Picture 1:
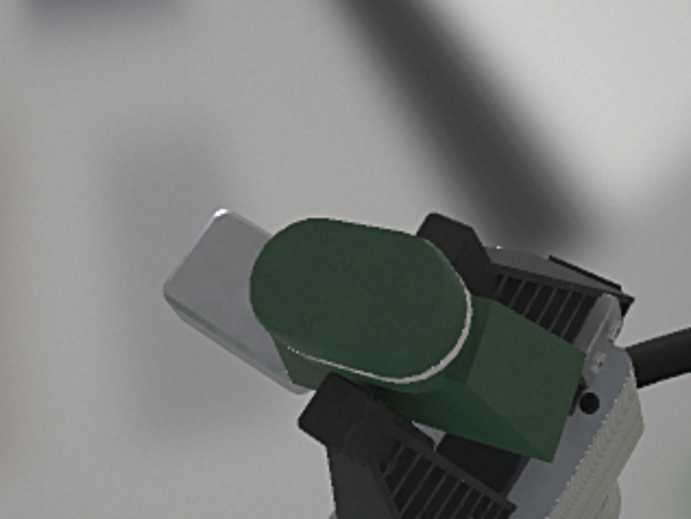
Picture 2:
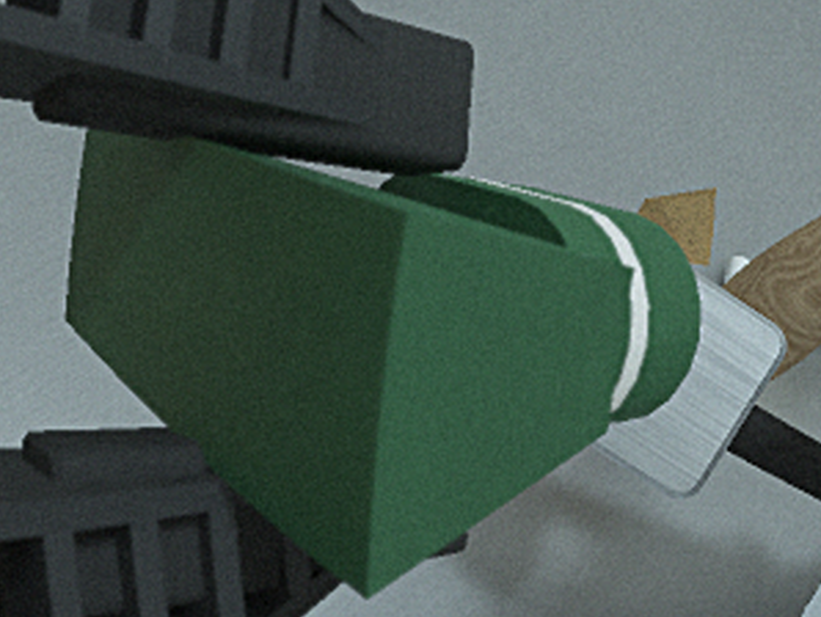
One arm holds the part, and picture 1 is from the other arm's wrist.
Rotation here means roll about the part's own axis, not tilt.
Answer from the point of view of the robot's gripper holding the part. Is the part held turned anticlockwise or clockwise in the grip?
clockwise
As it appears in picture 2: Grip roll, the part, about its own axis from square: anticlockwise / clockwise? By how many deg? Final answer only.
clockwise, 13°
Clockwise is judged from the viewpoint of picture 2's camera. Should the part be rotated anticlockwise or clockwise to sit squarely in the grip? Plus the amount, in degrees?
anticlockwise, 13°
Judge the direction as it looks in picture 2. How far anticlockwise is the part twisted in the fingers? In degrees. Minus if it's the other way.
-13
